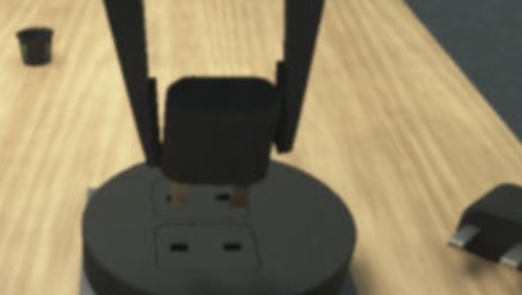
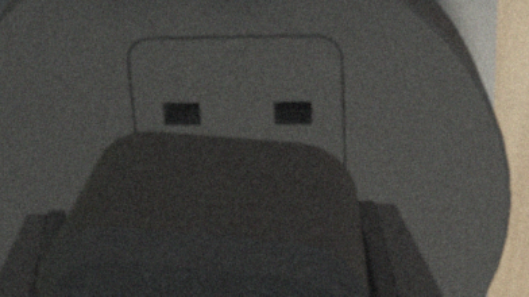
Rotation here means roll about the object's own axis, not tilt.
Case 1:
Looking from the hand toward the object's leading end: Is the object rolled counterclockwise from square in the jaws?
no

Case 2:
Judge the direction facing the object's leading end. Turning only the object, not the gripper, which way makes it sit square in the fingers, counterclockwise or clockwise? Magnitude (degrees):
3° clockwise

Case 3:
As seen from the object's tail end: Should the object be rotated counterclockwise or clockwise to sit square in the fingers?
counterclockwise

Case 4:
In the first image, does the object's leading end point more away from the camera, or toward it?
away
